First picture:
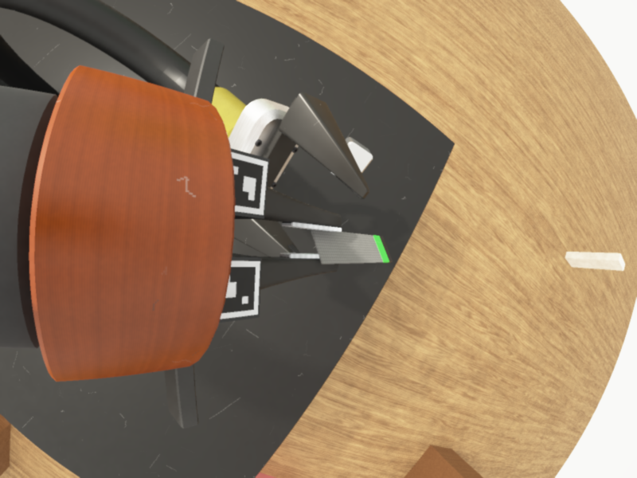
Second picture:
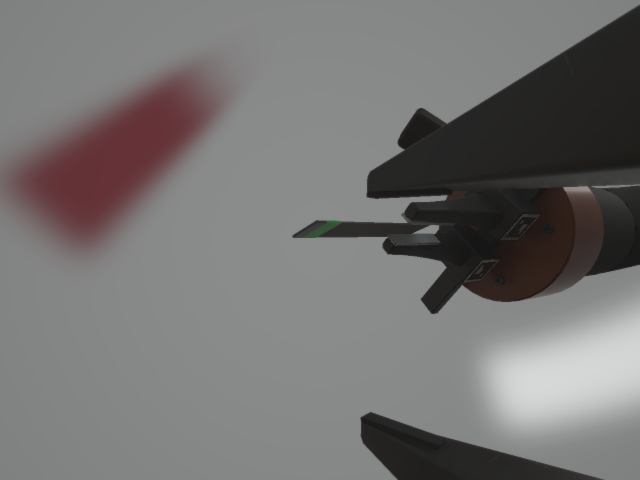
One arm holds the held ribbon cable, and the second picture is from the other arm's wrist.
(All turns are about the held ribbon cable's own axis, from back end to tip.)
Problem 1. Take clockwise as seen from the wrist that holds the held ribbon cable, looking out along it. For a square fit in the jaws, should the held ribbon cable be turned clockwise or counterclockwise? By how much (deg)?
Clockwise, 29°
